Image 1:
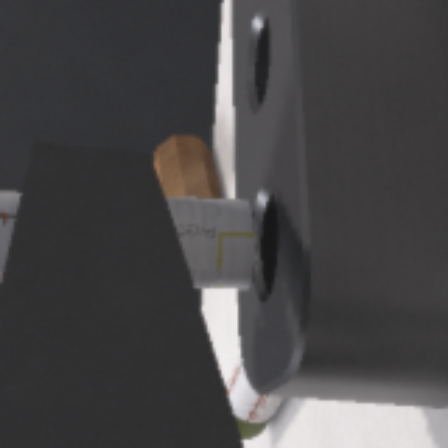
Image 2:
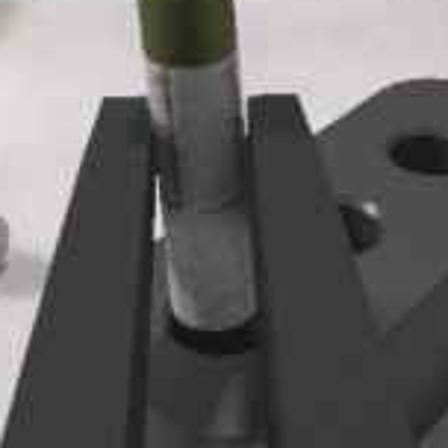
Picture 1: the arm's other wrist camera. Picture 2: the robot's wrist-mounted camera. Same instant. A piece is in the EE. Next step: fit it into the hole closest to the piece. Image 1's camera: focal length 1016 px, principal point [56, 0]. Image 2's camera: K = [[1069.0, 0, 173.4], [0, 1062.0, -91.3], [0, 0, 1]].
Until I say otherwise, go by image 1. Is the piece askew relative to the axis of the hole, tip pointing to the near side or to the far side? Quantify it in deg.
Near side, 1 deg

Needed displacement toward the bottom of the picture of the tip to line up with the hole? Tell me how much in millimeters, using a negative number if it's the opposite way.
0

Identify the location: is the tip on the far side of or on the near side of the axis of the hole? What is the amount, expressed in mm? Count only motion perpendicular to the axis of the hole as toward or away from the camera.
0 mm

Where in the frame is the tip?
[249, 244]

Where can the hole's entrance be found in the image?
[264, 242]

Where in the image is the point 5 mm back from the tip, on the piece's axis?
[207, 242]

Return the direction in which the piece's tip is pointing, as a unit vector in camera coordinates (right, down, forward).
[1.00, 0.03, 0.00]

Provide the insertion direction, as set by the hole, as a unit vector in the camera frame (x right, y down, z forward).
[1.00, 0.08, 0.01]

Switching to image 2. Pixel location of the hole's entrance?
[220, 315]

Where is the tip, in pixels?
[215, 302]

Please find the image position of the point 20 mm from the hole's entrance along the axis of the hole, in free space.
[214, 173]

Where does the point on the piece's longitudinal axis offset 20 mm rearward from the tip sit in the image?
[201, 160]

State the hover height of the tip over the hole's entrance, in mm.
2 mm

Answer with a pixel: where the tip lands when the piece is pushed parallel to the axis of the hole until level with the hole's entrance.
[215, 314]

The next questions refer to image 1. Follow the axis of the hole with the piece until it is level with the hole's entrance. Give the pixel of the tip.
[263, 245]
